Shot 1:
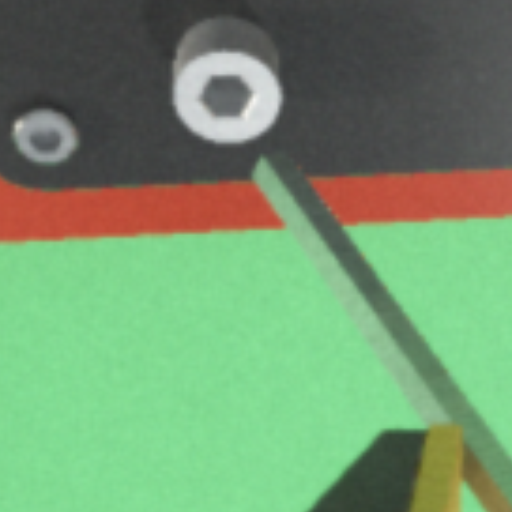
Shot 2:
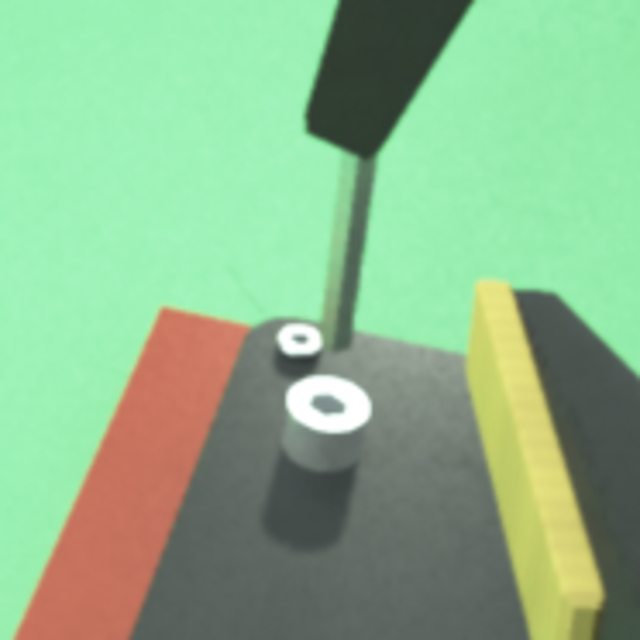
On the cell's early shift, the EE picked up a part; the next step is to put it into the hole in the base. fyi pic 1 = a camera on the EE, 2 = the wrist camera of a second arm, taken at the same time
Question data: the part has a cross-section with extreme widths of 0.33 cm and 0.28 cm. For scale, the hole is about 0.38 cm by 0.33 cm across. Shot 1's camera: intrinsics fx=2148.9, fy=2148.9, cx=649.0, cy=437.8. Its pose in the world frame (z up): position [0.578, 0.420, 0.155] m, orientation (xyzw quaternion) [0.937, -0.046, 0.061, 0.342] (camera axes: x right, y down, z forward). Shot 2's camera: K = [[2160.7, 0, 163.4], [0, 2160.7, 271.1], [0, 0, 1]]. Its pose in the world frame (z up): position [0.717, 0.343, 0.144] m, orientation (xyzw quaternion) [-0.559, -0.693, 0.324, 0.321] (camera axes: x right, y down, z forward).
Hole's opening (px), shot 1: (227, 97)
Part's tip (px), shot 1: (274, 170)
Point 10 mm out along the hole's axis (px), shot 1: (227, 175)
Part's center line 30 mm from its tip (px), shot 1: (455, 423)
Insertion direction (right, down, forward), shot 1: [-0.15, -0.63, 0.76]
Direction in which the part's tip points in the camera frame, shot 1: [-0.46, -0.57, 0.68]
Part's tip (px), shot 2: (335, 339)
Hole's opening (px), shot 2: (328, 403)
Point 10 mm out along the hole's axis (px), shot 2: (343, 315)
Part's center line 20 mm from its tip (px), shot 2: (354, 199)
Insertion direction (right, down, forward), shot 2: [-0.08, 0.81, 0.58]
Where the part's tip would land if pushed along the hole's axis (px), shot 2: (321, 424)
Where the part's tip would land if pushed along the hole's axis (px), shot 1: (272, 95)
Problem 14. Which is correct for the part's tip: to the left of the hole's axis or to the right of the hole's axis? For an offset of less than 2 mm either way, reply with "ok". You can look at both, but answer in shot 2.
ok
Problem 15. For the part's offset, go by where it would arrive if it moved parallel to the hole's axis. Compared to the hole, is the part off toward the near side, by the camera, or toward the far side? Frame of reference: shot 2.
Toward the near side, 3 mm.
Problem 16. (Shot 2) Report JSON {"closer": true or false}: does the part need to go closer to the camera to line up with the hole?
{"closer": false}
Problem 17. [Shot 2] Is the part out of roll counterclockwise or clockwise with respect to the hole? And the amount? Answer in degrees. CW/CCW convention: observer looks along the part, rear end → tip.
0°
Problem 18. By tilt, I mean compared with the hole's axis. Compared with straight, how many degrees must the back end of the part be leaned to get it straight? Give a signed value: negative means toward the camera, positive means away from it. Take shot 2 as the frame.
+19°
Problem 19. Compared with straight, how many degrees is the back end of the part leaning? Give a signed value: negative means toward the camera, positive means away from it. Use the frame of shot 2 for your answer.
-19°
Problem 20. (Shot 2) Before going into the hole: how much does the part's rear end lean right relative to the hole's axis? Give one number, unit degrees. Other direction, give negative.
-1
